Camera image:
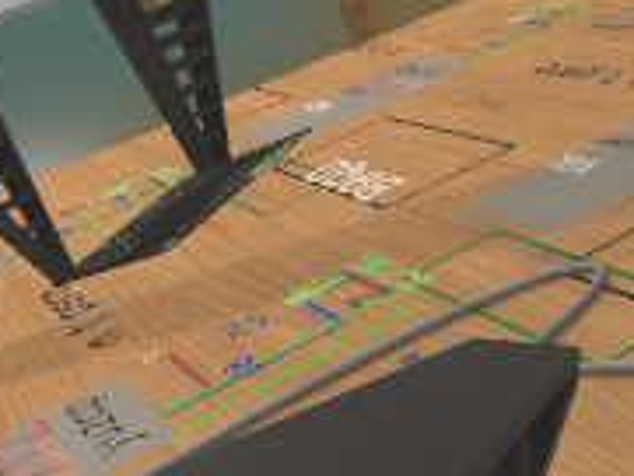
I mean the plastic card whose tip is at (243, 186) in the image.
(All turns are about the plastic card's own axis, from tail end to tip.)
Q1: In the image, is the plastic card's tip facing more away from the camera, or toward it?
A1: toward
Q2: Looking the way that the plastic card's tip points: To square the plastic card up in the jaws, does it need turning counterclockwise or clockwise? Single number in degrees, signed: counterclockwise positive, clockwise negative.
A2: 11
